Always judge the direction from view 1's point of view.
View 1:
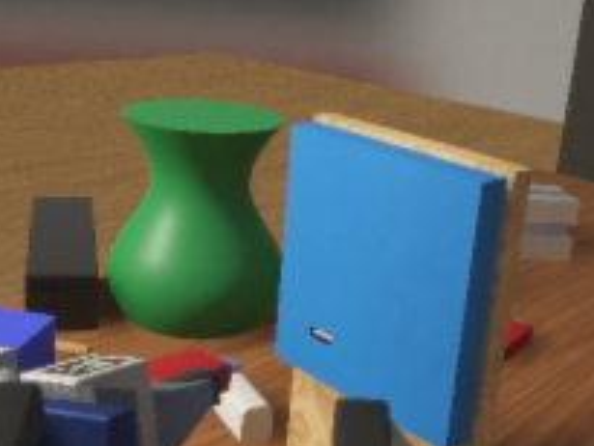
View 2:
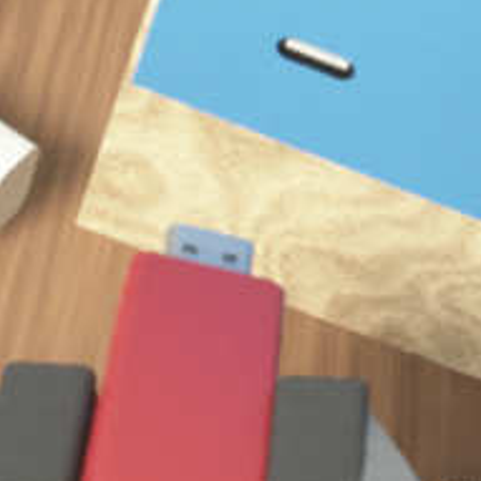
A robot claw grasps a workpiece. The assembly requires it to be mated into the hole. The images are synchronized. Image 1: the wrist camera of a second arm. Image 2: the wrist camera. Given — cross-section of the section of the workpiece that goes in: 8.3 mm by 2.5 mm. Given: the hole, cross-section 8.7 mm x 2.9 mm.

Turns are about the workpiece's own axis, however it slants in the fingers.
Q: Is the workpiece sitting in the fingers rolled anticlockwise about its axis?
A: No
